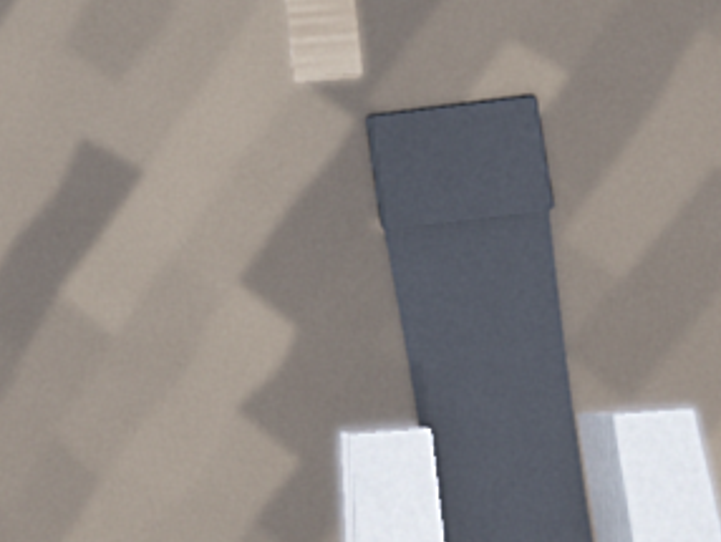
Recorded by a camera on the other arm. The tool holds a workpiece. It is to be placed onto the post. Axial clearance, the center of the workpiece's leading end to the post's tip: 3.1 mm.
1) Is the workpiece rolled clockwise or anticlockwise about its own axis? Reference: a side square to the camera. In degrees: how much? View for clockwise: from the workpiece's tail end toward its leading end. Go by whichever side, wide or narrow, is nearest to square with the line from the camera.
Clockwise, 4.1°
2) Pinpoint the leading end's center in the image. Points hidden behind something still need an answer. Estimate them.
[446, 103]
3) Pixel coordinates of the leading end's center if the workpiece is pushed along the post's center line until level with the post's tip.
[440, 62]
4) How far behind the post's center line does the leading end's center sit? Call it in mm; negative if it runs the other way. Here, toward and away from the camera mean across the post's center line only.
-1.4
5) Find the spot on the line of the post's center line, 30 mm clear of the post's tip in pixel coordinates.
[372, 507]
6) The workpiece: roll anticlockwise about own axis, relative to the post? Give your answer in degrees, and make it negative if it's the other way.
5.9
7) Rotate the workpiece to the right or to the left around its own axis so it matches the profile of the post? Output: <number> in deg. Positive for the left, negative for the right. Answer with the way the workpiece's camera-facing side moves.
-5.9
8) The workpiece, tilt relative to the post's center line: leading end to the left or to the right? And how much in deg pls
Left, 1.5°
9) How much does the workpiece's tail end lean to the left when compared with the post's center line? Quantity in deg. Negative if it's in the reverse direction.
-1.5
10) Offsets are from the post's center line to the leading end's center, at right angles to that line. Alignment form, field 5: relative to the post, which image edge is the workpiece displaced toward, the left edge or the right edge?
Right edge
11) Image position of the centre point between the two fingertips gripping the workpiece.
[507, 420]
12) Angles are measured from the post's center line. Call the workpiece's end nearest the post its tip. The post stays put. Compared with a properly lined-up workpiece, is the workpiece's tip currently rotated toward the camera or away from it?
The tip is rotated 10.7° toward the camera.
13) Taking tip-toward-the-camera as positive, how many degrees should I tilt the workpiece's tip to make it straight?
-10.7 degrees
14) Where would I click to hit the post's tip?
[327, 77]
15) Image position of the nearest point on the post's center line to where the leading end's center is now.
[332, 118]
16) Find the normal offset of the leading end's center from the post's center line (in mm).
8.6 mm
